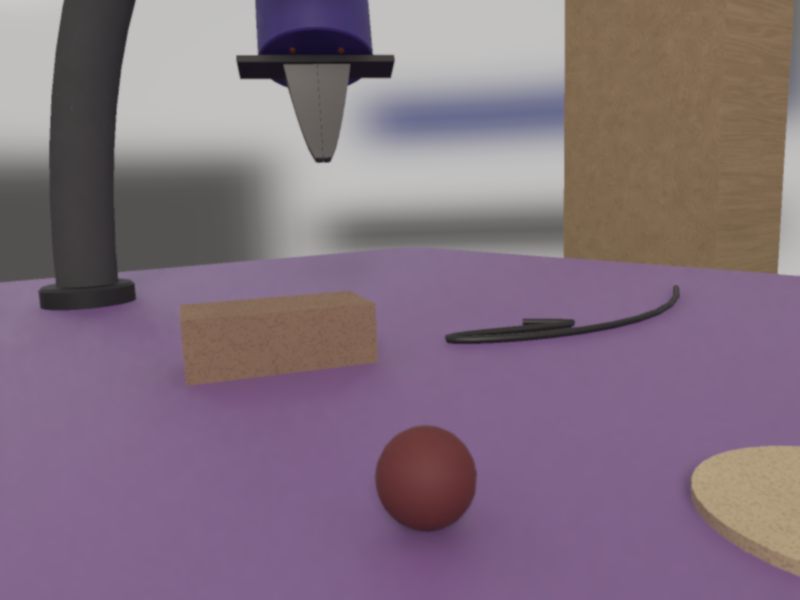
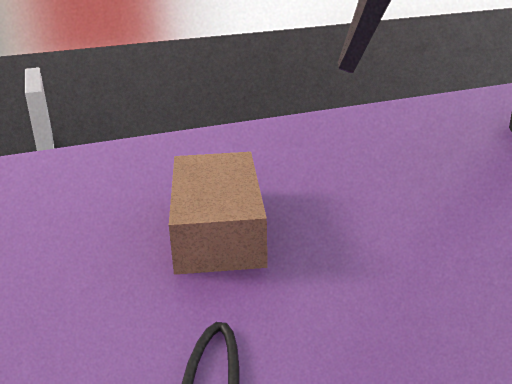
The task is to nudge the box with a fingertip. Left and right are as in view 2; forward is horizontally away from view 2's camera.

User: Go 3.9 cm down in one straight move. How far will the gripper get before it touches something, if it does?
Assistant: All the way
